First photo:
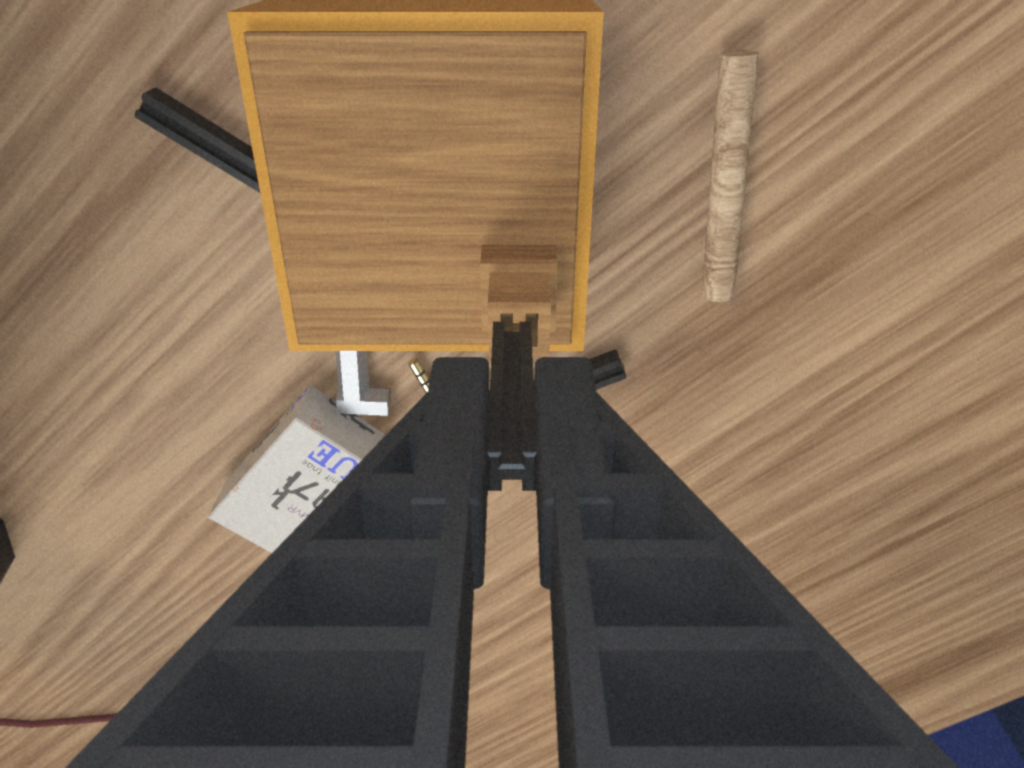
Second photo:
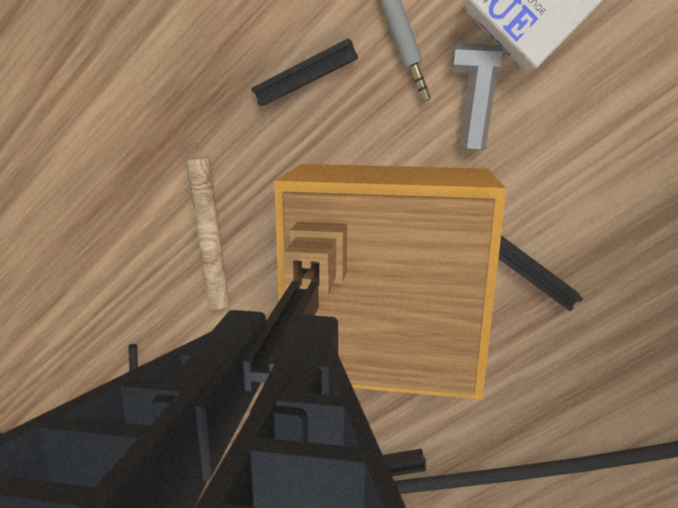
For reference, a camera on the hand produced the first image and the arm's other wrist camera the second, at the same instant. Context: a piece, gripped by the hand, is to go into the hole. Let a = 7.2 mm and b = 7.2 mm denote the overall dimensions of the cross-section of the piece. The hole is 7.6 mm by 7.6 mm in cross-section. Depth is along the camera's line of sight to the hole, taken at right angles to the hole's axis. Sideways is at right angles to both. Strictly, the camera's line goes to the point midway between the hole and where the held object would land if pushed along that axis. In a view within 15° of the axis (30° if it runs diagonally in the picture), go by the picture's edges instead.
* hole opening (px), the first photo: (519, 330)
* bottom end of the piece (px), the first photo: (511, 336)
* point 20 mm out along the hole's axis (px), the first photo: (520, 382)
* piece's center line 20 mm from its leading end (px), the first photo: (511, 393)
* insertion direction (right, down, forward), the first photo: [0.00, -0.53, 0.85]
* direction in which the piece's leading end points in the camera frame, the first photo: [0.00, -0.53, 0.85]
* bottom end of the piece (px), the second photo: (305, 293)
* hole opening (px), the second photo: (306, 273)
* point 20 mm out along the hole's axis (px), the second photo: (289, 301)
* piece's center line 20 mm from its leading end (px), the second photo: (287, 326)
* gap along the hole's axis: 7.8 mm
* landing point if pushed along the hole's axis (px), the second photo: (311, 282)
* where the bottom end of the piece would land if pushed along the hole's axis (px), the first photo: (511, 318)
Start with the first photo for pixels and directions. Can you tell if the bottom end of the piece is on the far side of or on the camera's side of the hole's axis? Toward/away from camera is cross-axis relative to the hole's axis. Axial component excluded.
camera's side
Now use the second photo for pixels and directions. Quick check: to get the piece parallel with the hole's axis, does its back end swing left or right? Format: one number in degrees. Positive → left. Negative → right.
0
